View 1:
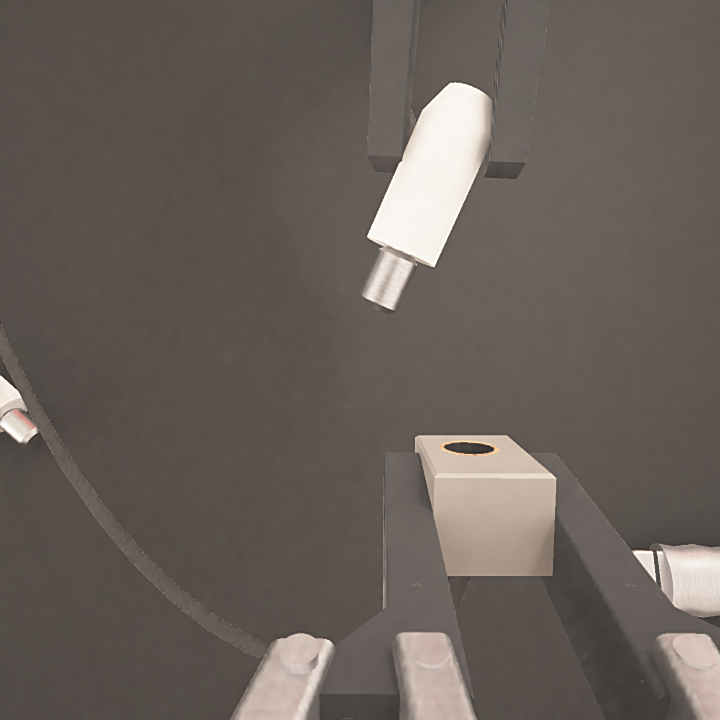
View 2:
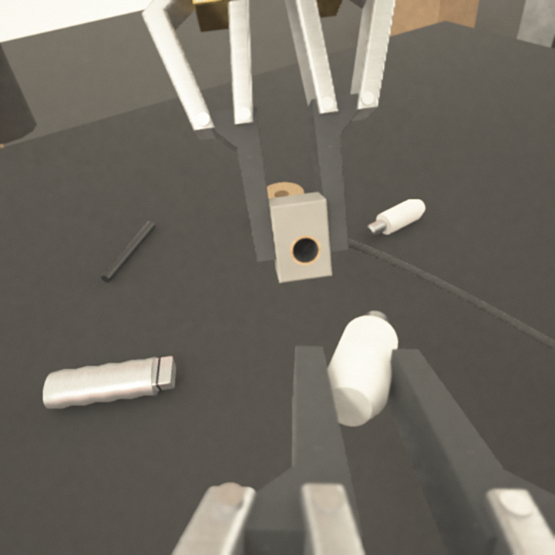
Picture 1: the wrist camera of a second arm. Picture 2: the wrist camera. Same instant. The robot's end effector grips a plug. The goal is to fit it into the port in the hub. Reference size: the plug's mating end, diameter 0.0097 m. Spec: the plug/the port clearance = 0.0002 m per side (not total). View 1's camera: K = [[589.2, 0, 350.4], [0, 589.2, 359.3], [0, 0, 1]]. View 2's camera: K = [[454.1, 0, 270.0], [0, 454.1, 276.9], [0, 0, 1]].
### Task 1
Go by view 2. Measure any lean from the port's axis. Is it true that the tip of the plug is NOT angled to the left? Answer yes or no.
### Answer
yes

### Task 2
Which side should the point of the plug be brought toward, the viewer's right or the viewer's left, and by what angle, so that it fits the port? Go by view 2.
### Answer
The viewer's left, 24°

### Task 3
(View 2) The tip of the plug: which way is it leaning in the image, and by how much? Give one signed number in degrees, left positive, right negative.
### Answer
-24°

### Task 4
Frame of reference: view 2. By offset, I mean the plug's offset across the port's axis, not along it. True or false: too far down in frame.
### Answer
True

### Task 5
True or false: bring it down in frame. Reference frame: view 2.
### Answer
False

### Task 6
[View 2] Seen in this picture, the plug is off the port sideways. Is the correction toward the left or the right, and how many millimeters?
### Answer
Toward the left, 20 mm

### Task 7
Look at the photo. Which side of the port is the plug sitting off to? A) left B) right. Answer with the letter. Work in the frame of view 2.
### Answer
B

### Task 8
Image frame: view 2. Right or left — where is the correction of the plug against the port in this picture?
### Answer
Left
